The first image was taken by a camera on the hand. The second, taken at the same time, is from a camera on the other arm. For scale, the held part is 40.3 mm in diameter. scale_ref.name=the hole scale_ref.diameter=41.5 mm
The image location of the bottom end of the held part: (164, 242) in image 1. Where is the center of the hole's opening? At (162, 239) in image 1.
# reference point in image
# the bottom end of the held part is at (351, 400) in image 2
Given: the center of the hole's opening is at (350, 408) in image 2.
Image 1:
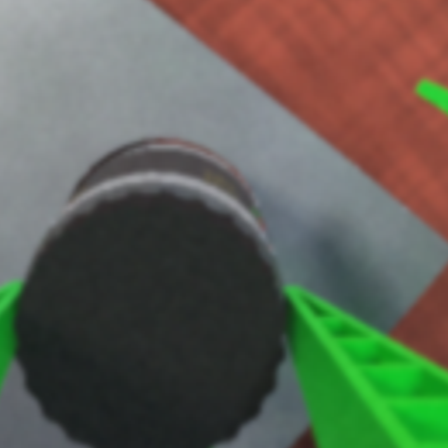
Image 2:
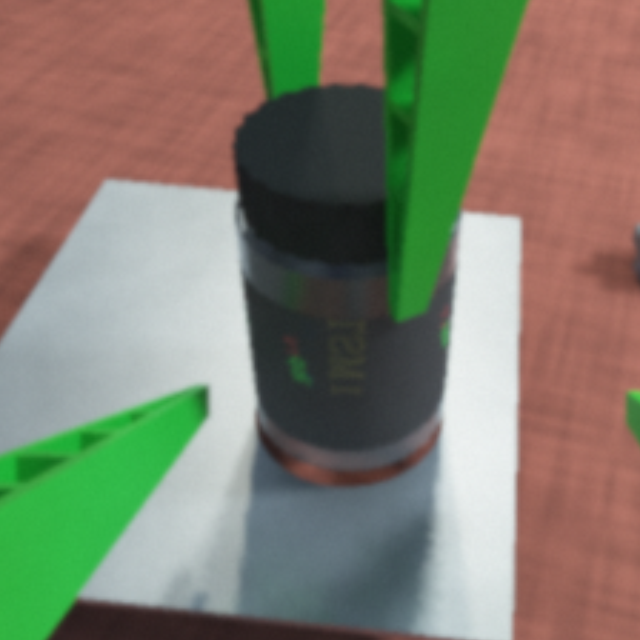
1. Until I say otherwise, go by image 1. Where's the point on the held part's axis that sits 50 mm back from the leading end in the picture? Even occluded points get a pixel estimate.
(153, 309)
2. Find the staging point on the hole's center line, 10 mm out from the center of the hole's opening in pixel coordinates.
(160, 250)
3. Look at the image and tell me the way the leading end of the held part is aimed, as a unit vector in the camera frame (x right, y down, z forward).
[0.03, -0.14, 0.99]
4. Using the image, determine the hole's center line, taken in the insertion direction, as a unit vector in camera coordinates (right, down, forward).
[0.03, -0.14, 0.99]
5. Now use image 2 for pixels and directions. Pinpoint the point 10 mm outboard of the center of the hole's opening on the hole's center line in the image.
(350, 377)
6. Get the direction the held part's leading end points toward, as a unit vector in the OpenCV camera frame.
[-0.05, 0.75, 0.66]
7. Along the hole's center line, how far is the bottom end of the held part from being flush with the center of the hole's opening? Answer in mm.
3.2 mm
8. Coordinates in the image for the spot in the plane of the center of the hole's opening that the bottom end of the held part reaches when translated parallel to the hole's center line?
(351, 410)
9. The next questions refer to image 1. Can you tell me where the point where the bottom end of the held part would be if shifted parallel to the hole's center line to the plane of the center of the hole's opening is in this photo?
(165, 239)
